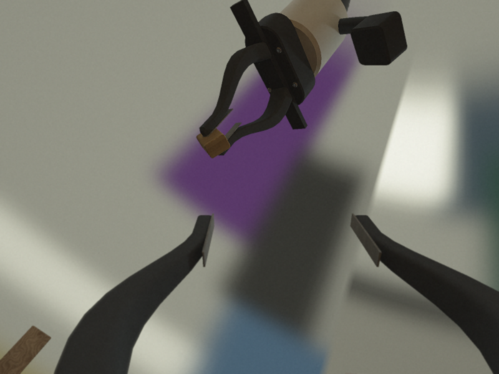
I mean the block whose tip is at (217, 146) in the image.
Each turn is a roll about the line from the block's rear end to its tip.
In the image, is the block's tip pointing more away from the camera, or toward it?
toward
